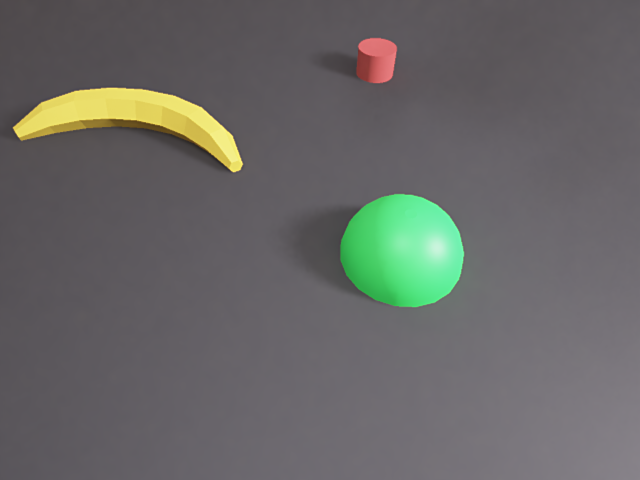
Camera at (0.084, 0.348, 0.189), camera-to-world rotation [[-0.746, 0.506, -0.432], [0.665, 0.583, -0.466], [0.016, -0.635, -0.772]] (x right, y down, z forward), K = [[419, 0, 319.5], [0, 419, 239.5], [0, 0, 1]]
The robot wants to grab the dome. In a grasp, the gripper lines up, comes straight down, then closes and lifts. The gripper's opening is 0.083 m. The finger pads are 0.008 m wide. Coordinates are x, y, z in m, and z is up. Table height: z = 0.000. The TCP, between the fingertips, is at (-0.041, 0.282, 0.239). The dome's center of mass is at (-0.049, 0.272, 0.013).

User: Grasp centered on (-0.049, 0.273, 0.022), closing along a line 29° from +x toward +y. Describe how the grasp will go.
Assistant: It slips out of the fingers as they lift.
